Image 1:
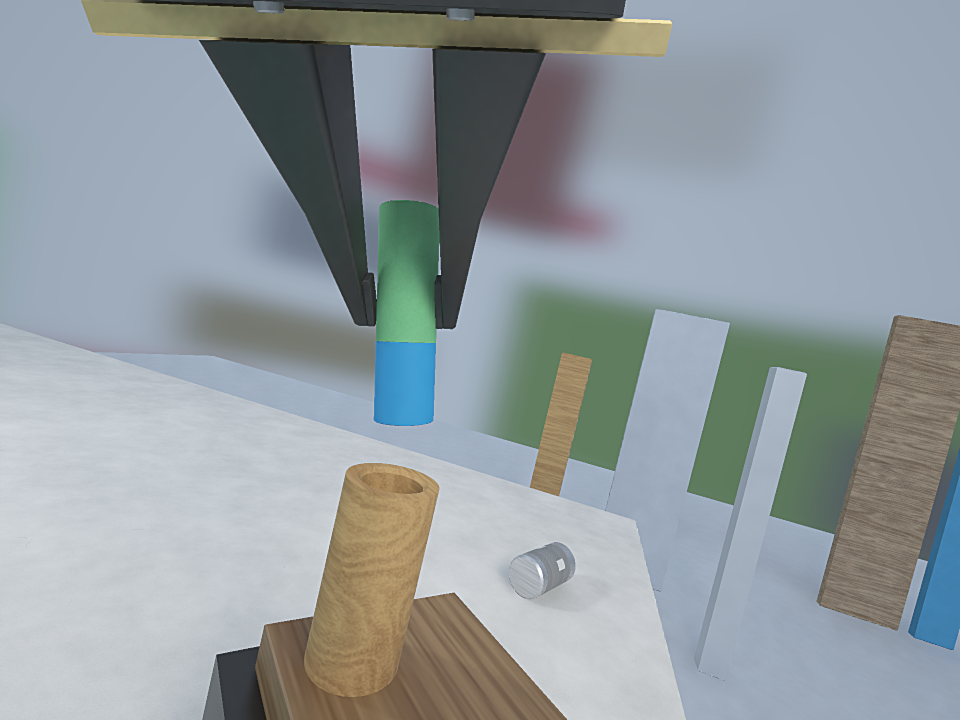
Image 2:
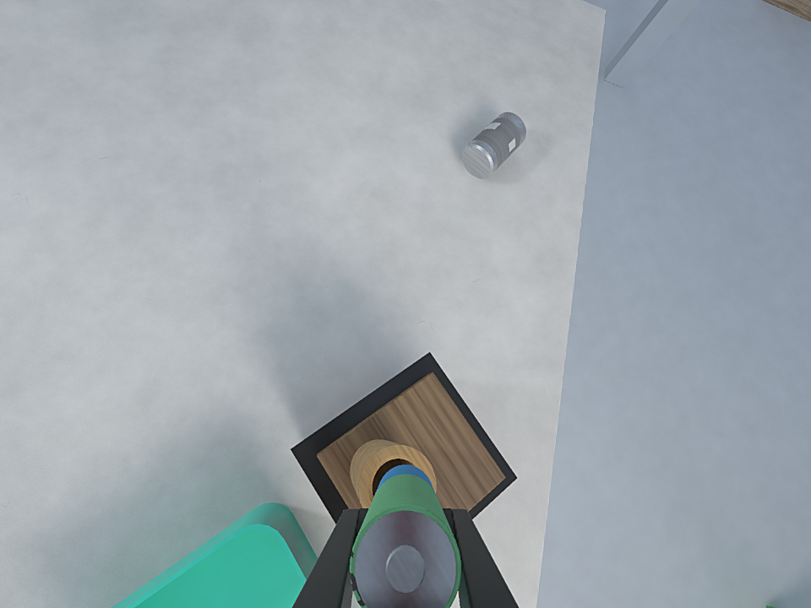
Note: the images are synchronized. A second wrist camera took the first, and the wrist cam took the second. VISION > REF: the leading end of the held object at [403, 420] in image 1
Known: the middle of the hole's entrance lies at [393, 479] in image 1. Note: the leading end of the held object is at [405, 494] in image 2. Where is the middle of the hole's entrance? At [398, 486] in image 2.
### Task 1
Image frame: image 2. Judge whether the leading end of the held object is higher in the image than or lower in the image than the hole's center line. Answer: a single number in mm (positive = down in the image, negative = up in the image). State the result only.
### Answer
-0.3

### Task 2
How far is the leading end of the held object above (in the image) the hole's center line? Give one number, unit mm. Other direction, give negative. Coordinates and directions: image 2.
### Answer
+0.3

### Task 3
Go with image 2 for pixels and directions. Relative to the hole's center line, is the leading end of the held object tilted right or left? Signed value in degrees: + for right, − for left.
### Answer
+11

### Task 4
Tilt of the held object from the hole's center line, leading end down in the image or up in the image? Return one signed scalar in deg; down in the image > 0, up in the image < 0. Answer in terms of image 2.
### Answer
0

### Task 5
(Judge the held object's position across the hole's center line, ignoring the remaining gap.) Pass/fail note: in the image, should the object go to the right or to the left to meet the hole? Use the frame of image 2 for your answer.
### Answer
To the right

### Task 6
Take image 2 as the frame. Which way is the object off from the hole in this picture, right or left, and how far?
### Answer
Left, 0.9 mm

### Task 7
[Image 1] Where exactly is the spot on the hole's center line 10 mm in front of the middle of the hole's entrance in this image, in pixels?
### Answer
[400, 448]

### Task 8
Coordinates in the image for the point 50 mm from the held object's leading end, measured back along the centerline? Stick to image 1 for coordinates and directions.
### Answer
[408, 258]

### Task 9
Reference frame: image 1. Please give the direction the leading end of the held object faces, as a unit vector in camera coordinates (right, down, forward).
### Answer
[-0.04, 1.00, 0.05]

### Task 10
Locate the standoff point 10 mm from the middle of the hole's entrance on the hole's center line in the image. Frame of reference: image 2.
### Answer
[403, 491]

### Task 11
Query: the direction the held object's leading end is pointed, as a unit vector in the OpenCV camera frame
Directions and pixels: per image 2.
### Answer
[0.00, 0.30, 0.95]

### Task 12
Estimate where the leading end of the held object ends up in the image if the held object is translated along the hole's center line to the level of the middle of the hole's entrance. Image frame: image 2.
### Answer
[395, 486]

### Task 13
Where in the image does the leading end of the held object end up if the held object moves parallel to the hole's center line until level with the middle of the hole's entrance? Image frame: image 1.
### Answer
[390, 478]
